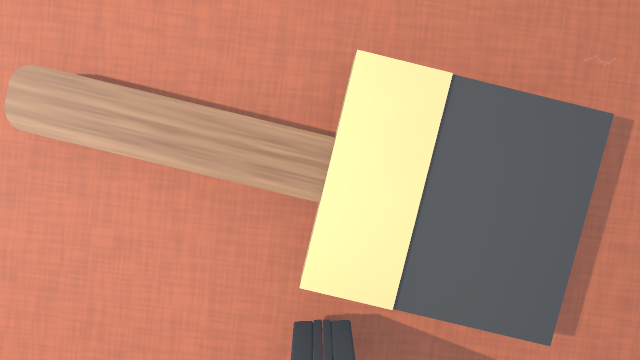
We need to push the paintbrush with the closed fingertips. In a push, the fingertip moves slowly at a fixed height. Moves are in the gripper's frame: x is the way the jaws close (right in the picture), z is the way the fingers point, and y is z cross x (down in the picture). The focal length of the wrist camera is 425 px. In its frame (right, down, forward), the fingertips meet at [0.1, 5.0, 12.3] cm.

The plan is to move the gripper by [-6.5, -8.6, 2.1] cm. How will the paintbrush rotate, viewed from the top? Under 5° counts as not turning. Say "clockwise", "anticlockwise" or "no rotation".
clockwise
